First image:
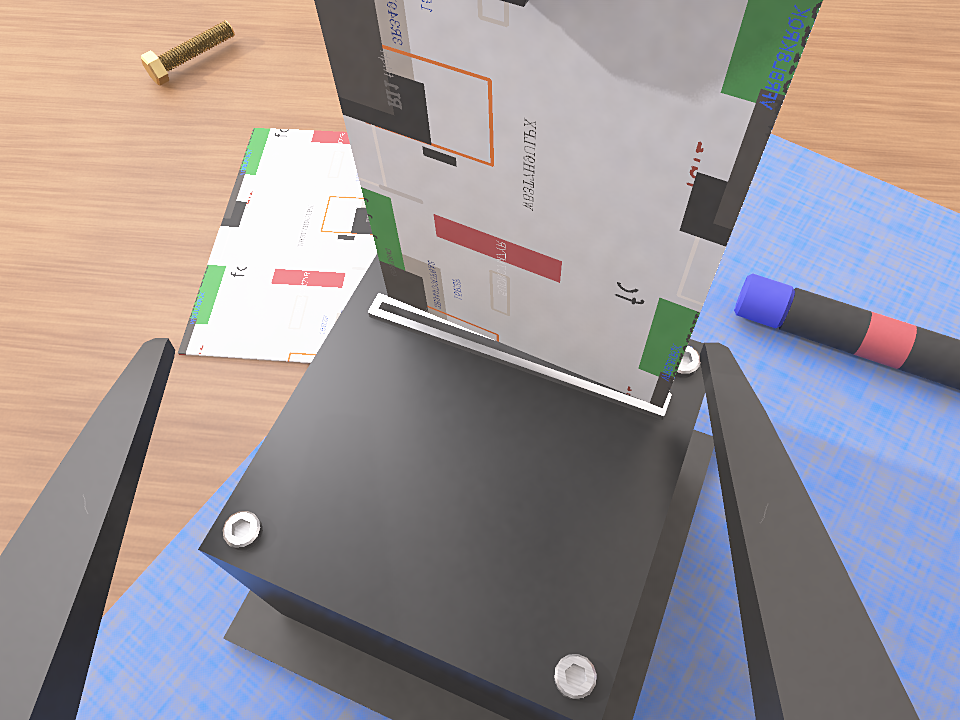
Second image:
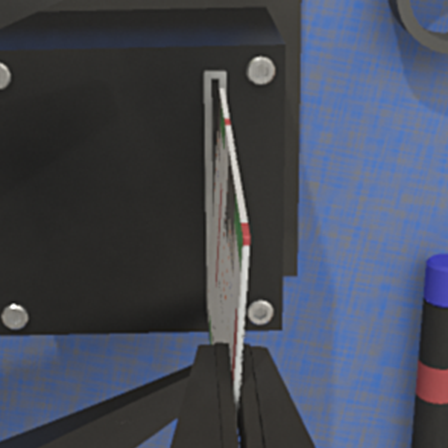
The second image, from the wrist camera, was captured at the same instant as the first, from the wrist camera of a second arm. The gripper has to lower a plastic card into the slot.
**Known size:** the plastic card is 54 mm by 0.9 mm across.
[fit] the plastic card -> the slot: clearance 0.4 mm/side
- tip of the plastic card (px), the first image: (519, 348)
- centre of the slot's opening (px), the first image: (513, 351)
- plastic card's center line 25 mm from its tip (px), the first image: (521, 264)
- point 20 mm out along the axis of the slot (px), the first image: (514, 288)
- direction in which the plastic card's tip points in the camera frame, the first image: [0.04, 0.49, 0.87]
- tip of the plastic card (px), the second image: (215, 206)
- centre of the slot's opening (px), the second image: (216, 197)
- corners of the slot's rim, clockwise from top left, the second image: (211, 81), (219, 81), (221, 305), (213, 305)
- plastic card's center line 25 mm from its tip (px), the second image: (219, 249)
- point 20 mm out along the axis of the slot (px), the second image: (219, 229)
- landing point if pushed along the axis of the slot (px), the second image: (215, 202)
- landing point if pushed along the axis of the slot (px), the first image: (519, 354)
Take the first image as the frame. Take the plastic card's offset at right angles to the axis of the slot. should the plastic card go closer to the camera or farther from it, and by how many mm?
farther from the camera, 0.7 mm
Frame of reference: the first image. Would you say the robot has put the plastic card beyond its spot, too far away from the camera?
No
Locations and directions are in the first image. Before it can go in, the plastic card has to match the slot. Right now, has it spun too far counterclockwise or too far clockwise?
clockwise
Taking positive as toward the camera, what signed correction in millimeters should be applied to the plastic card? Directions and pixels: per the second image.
+1.2 mm
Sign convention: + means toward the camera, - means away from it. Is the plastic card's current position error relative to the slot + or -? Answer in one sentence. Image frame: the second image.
The error is -.
